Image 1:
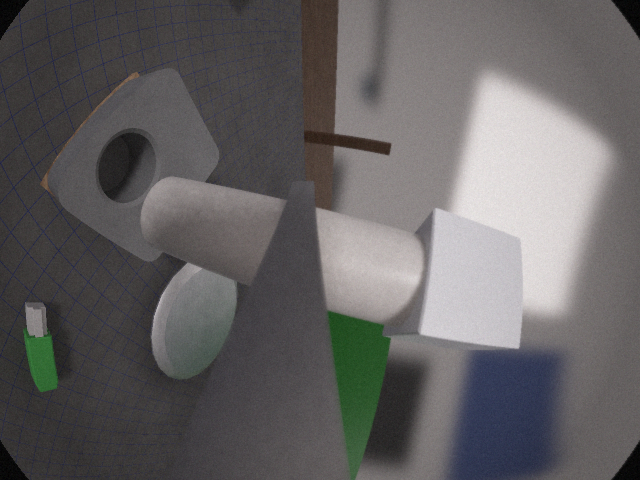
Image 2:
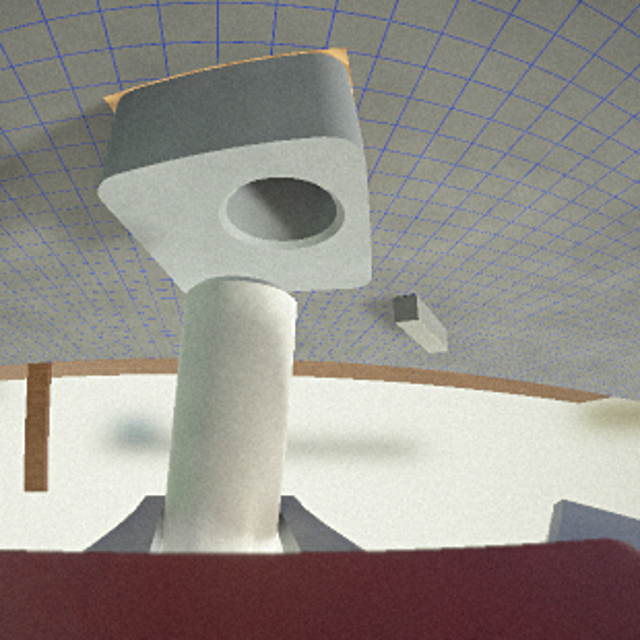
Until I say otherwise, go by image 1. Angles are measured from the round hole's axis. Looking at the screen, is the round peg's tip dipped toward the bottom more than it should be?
Yes

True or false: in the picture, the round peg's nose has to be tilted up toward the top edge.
True

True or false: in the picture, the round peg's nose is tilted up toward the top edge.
False

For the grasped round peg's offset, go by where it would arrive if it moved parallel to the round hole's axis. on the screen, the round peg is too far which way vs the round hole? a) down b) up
a

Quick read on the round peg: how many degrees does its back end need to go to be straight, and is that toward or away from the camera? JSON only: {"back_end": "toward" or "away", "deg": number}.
{"back_end": "toward", "deg": 6.3}

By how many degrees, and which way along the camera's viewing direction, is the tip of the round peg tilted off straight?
6.3° toward the camera

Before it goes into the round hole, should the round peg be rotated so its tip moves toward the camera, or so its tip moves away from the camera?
It should be rotated so its tip moves away from the camera.

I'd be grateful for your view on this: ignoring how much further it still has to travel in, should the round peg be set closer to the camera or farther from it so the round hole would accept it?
closer

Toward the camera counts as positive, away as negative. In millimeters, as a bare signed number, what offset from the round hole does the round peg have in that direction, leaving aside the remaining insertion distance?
-5

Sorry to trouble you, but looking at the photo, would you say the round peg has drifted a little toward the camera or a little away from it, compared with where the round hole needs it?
away
